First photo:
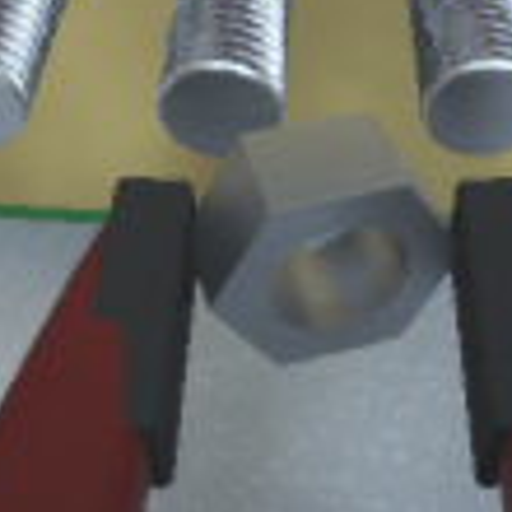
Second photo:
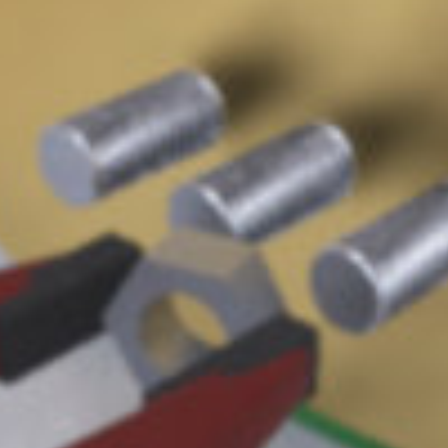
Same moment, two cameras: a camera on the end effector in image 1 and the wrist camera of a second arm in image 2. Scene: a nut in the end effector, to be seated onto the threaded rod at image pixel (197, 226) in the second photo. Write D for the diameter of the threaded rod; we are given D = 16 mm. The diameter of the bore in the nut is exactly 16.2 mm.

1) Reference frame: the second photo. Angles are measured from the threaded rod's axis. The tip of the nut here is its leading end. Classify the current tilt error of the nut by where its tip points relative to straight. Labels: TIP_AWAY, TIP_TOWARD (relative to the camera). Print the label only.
TIP_AWAY

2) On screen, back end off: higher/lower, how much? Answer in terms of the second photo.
Lower, 9°

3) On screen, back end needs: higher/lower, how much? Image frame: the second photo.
Higher, 9°

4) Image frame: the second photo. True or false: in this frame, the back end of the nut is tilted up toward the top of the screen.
False

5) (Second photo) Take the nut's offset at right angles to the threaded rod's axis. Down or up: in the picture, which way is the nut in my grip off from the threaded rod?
down

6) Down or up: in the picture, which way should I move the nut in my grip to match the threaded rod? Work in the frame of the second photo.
up

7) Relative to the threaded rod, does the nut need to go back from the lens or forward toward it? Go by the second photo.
Back from the lens, 3 mm.
